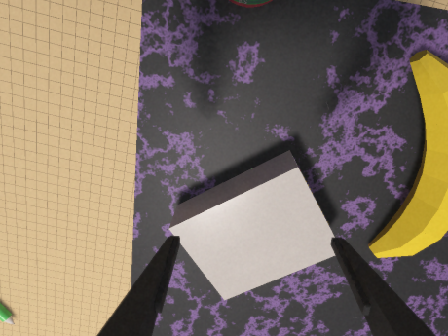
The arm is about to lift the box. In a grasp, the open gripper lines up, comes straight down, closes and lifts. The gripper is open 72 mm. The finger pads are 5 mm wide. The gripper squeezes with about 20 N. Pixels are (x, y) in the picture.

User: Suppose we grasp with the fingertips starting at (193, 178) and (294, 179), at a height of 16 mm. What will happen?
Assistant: A finger hits the box on the way in.
